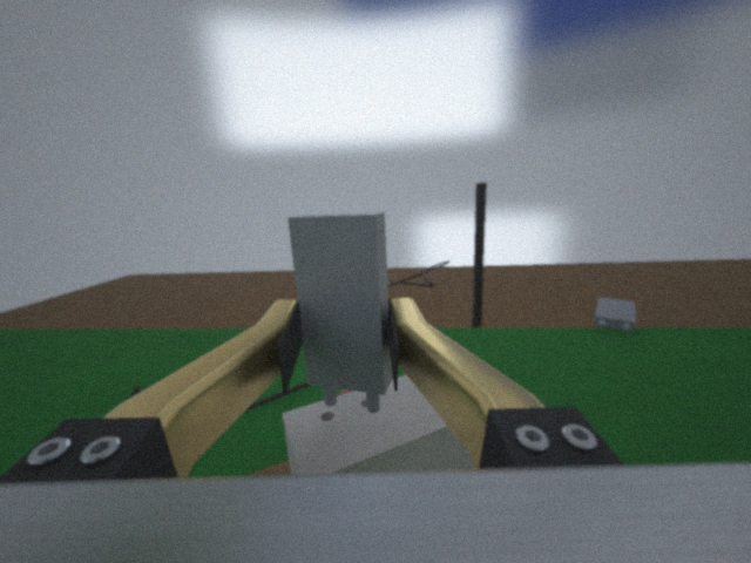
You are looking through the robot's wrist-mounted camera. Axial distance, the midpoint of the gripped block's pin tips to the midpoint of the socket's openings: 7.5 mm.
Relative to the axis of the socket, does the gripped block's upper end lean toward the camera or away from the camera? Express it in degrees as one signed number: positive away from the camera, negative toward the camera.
0
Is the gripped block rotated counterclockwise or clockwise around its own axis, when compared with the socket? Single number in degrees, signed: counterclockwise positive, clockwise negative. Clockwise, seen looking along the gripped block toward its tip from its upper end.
-42
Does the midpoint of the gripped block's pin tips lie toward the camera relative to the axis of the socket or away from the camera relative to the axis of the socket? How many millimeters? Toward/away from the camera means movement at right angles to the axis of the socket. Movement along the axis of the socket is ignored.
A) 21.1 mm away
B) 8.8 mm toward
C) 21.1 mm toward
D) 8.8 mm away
B
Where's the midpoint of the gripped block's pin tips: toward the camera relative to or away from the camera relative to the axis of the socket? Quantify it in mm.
toward, 8.8 mm
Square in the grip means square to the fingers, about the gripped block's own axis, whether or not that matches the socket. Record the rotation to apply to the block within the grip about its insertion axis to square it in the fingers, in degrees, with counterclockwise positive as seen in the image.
+19°
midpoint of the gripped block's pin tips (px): (351, 406)
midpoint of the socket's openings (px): (347, 409)
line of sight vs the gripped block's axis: 54°
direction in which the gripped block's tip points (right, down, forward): [0.05, 0.96, 0.26]
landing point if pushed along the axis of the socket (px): (353, 423)
